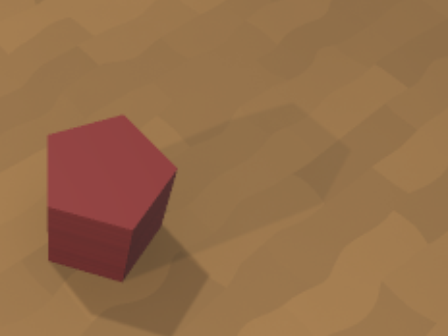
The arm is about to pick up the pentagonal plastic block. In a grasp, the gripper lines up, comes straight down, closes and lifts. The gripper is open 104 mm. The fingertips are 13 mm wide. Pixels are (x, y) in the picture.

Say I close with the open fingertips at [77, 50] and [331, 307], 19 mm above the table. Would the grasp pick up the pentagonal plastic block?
No.
